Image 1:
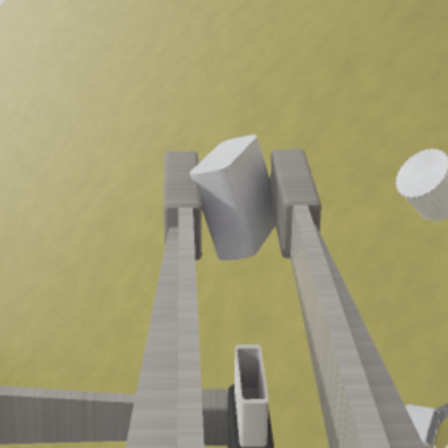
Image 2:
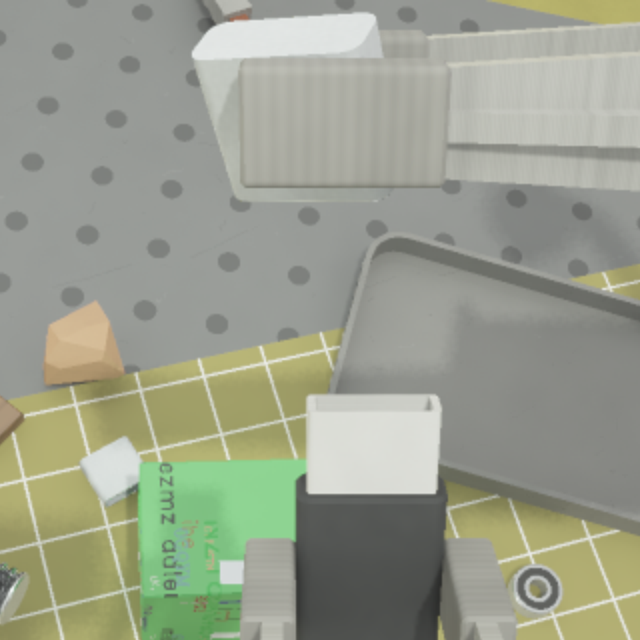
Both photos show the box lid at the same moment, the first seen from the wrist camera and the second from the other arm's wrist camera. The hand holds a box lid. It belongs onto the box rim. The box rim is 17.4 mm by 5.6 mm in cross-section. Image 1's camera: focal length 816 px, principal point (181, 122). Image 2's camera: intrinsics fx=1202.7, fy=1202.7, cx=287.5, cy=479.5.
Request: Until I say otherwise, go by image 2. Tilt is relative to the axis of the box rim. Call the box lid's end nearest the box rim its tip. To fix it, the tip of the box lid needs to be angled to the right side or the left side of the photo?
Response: It needs to be angled to the left side.

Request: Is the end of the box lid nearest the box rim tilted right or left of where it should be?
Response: right

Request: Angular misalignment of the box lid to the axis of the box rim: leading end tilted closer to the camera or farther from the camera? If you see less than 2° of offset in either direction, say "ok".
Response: Farther

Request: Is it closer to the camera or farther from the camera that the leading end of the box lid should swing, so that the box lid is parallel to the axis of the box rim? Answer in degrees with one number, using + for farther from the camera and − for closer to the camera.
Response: -18

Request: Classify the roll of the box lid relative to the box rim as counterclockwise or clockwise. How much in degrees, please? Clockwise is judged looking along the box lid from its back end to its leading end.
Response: Clockwise, 22°

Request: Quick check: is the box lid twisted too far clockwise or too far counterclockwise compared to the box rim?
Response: clockwise

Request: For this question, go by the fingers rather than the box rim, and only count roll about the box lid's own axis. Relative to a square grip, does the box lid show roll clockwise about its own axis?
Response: Yes

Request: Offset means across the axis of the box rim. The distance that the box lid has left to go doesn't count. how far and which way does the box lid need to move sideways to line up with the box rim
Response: 8 mm right
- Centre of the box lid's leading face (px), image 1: (251, 237)
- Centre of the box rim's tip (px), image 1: (251, 372)
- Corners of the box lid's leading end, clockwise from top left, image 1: (248, 220), (284, 214), (255, 257), (215, 262)
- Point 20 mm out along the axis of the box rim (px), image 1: (253, 296)
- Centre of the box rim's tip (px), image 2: (373, 403)
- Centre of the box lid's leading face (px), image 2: (318, 182)
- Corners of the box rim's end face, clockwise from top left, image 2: (307, 394), (437, 394), (442, 412), (307, 412)
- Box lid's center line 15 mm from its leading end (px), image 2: (289, 67)
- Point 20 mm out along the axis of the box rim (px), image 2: (379, 255)
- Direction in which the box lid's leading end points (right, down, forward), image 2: [0.23, 0.69, 0.69]
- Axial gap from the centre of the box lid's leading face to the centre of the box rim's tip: 29 mm
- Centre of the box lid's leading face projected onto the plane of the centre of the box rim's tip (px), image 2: (315, 403)
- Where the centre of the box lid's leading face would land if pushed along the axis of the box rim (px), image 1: (248, 348)
